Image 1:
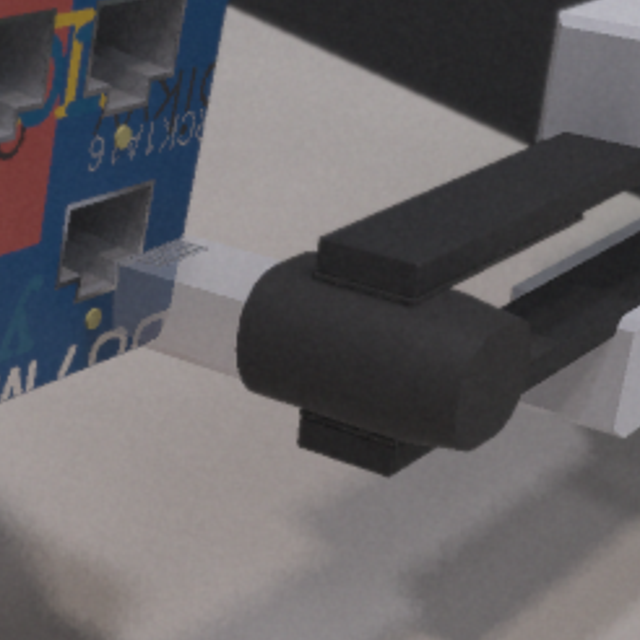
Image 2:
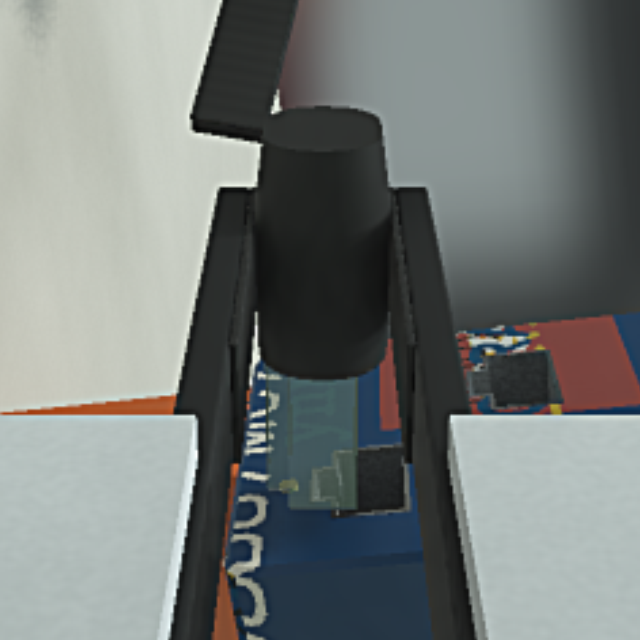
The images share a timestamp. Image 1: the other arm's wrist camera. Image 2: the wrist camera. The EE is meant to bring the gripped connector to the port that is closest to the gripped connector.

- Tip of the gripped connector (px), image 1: (149, 282)
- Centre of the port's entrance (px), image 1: (105, 233)
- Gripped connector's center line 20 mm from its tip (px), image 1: (325, 334)
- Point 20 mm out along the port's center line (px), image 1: (278, 313)
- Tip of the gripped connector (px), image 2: (322, 478)
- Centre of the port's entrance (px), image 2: (370, 479)
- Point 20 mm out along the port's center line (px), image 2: (346, 307)
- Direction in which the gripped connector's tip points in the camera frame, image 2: [0.00, 0.91, 0.41]
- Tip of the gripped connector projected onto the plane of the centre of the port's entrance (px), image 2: (326, 504)
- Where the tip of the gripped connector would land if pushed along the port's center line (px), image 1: (123, 269)
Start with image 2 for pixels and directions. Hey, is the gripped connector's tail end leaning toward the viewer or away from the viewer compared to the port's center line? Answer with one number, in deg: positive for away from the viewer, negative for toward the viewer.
-1
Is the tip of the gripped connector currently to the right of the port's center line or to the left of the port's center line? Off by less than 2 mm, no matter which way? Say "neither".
Left
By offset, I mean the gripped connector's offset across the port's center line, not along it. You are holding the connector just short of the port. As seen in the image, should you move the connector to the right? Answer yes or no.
Yes
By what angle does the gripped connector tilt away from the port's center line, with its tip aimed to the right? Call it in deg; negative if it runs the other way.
-7
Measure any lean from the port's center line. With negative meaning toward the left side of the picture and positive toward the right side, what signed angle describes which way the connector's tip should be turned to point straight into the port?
+7°
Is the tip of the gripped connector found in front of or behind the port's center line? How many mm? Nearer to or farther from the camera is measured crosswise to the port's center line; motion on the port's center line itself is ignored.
3.5 mm in front
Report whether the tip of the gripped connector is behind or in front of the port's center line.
In front
